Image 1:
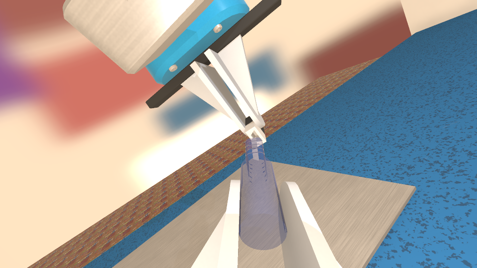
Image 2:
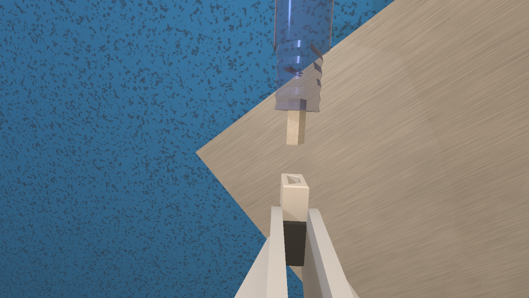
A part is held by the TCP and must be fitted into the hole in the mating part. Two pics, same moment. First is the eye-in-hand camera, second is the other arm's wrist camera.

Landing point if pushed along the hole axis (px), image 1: (253, 134)
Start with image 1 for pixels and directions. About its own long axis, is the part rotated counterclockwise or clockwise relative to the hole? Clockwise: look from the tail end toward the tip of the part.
Clockwise
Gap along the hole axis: 10.8 mm
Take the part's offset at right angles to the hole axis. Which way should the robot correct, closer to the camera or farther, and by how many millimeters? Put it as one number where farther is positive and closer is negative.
+2.4 mm
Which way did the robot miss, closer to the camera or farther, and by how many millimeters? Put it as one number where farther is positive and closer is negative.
-2.4 mm
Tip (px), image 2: (296, 143)
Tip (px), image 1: (254, 142)
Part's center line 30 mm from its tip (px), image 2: (303, 25)
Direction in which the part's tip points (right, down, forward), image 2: [-0.03, 0.99, 0.15]
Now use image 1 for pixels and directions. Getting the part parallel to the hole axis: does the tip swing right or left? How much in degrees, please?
0°
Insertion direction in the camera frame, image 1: [0.04, -0.44, 0.90]
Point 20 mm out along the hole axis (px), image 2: (298, 109)
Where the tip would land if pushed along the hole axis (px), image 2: (294, 182)
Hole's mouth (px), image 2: (294, 179)
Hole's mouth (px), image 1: (255, 137)
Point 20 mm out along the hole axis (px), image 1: (257, 155)
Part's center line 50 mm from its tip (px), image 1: (261, 222)
